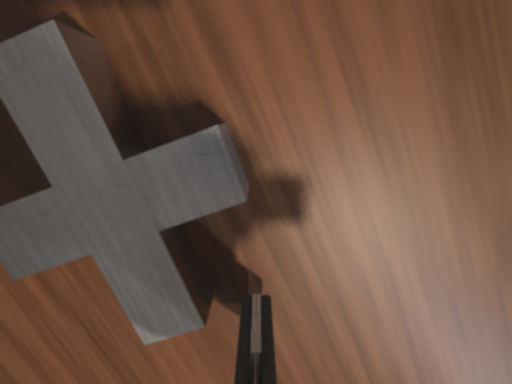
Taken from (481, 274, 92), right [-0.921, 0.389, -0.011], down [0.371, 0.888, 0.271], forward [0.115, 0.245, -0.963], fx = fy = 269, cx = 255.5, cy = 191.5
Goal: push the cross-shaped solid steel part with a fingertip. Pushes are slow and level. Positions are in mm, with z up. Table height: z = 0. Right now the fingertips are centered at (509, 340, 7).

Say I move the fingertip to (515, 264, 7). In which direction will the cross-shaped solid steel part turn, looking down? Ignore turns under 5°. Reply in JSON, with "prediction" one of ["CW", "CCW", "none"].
{"prediction": "CCW"}
